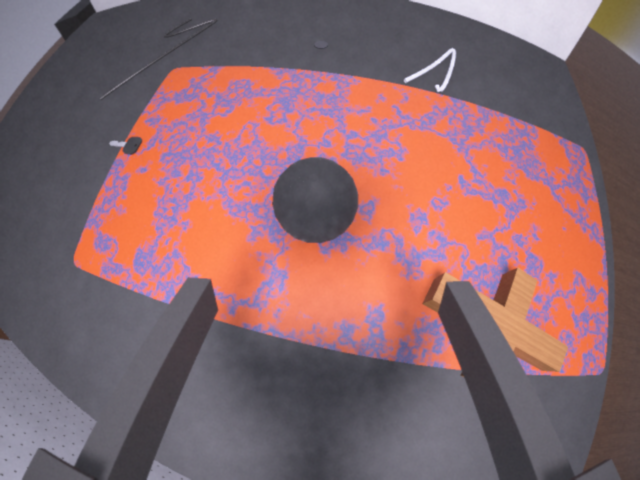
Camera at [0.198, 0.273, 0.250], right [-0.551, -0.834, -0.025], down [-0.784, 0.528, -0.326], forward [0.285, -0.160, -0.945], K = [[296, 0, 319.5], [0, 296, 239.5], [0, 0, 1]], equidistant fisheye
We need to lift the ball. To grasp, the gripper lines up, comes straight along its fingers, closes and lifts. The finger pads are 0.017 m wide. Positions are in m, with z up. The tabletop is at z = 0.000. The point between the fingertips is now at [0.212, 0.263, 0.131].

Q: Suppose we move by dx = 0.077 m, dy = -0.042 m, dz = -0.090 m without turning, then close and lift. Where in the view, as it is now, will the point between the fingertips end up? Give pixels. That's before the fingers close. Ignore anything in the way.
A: [317, 202]

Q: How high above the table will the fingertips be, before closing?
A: 0.041 m

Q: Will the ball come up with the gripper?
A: Yes.

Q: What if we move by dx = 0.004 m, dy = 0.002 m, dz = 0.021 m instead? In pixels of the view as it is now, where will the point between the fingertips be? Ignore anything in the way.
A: [317, 280]

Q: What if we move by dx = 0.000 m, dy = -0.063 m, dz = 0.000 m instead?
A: [442, 217]

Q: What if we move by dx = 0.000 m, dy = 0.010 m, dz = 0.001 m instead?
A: [307, 310]

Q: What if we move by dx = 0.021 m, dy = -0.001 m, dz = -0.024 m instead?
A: [306, 267]

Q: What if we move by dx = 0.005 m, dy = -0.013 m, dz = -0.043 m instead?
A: [342, 287]

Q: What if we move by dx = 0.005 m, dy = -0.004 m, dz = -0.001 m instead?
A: [331, 282]

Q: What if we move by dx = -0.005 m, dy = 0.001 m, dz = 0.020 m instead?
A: [334, 303]

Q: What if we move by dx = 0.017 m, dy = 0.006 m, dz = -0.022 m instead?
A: [298, 281]
